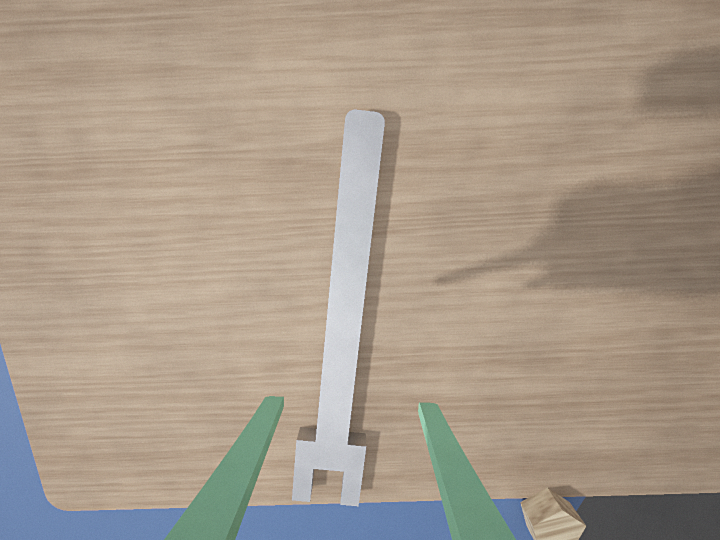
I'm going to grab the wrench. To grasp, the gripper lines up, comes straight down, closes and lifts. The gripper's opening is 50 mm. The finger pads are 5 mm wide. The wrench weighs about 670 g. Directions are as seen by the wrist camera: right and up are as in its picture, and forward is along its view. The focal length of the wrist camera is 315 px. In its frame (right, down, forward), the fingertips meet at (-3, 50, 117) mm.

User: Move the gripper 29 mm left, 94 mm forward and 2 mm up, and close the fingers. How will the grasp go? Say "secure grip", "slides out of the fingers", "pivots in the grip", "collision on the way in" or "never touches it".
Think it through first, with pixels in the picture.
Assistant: Open fingertips: (274, 340) and (349, 343)
Their height above the table: 5 mm
Way in: a finger hits the wrench at (357, 346).
Answer: collision on the way in
